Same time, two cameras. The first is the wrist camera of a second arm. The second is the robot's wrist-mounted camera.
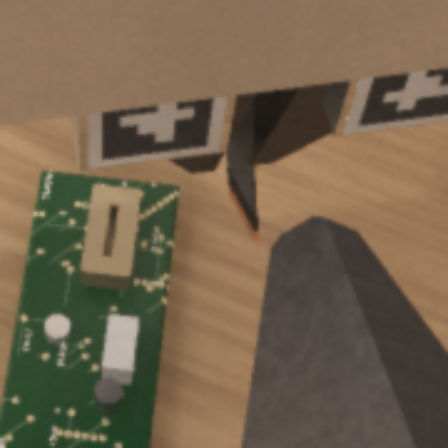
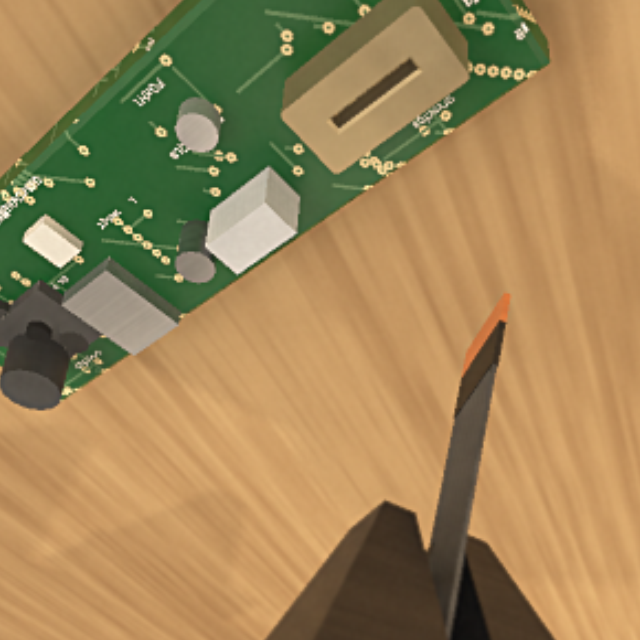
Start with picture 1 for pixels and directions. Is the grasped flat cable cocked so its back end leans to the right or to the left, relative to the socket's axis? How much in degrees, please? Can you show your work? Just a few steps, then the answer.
Tip at (244, 217)
20 mm back along its center line: (240, 160)
If it were straight, that would be at (259, 148)
The difference has a component of 17.5 px to the left
At about 6.96 px/mm, that's 17.5 / 6.96 = 2.5 mm
Its back end leans asin(2.5 / 20) = 7° that way, so its tip points to the right
Answer: 7° left
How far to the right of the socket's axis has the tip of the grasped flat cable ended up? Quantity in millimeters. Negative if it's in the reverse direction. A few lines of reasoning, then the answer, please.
Tip at (244, 217), socket at (111, 229)
Gap along the axis ≈ 11.2 mm
Pushed straight in, it lands at (236, 251)
Its miss has a component of 127.0 px to the right
Scale that way ≈ 6.01 px/mm
Offset = 127.0 / 6.01 = 21.1 mm
Answer: 21.1
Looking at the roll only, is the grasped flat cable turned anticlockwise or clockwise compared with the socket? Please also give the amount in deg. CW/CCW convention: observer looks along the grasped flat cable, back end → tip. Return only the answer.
31° anticlockwise
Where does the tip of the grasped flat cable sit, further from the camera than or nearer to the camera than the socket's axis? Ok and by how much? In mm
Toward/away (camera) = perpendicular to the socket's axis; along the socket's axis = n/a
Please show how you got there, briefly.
Picture 1: tip at (244, 217), socket at (111, 229)
Picture 2: tip at (487, 324), socket at (373, 96)
Let g be the gap along the axis, d the offset away from picture 1's camera, and s the offset to the right in picture 1
s ≈ 21.1 mm
In picture 1 it looks 2.6 mm out along the axis: 0.49 g + 0.87 d - 0.09 s = 2.6
In picture 2 it looks 20.1 mm out along the axis: 0.54 g - 0.56 d + 0.63 s = 20.1
Solving: g = 11.3 mm, d = -1.2 mm
Answer: 1.2 mm nearer
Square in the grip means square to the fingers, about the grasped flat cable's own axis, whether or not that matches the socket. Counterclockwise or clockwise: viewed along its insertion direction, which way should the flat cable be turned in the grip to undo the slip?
It should be turned clockwise in the grip.
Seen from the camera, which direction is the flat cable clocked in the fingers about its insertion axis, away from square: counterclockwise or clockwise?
counterclockwise
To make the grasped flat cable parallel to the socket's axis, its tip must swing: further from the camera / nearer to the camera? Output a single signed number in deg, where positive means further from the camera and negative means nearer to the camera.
-7
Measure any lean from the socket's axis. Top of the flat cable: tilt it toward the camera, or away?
Away
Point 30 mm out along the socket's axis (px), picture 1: (114, 128)
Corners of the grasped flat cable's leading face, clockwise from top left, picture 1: (229, 194), (233, 193), (259, 240), (255, 242)
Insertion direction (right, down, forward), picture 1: [-0.02, 0.46, 0.89]
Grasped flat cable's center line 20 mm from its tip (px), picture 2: (460, 471)
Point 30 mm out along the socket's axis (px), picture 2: (363, 331)
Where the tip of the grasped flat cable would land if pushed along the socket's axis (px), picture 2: (484, 249)
